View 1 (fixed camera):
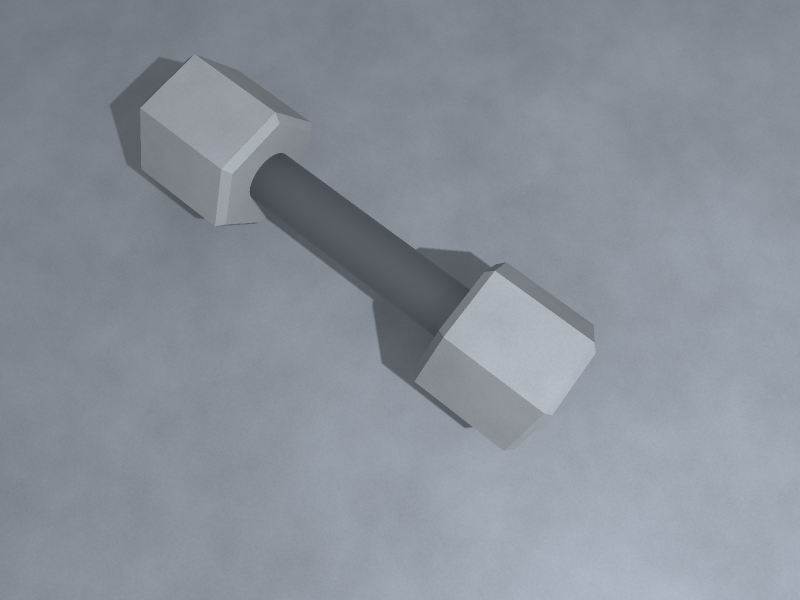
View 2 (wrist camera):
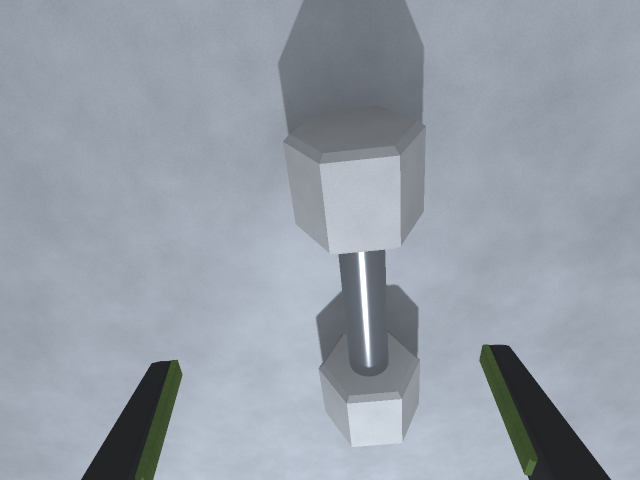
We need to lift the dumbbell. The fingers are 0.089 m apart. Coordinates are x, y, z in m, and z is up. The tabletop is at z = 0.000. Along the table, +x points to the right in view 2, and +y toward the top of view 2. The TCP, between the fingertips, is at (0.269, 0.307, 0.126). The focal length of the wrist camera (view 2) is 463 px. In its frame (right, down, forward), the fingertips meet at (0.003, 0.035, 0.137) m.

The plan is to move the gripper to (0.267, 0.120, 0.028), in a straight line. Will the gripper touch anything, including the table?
Yes
